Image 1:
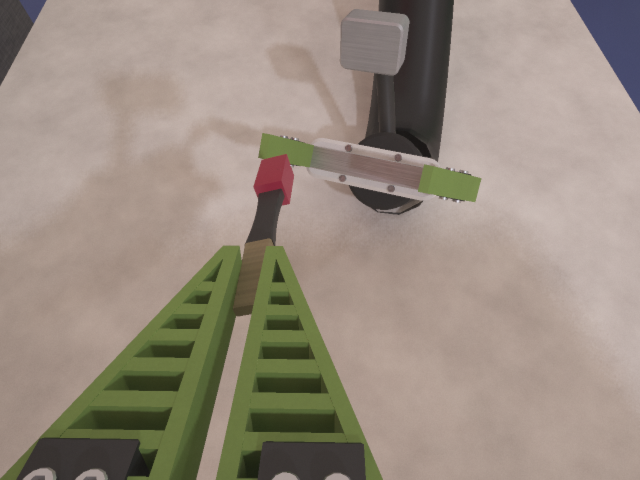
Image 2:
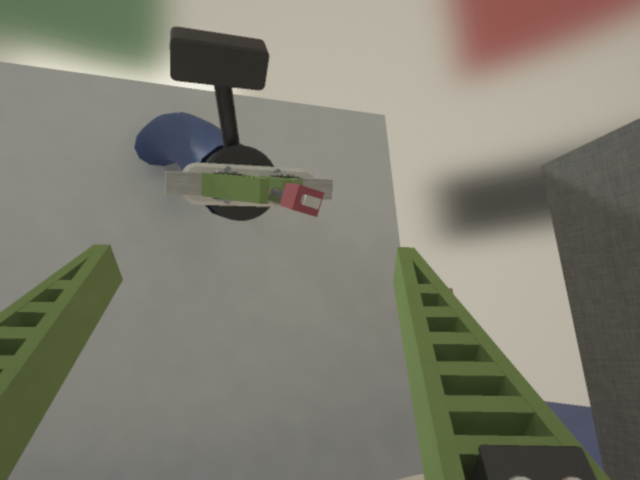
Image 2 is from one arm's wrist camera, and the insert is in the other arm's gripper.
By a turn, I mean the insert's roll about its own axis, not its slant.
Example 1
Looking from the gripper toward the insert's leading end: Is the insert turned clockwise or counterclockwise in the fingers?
Counterclockwise
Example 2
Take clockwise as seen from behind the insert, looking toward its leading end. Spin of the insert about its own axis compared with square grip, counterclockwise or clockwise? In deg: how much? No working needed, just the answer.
Counterclockwise, 14.5°
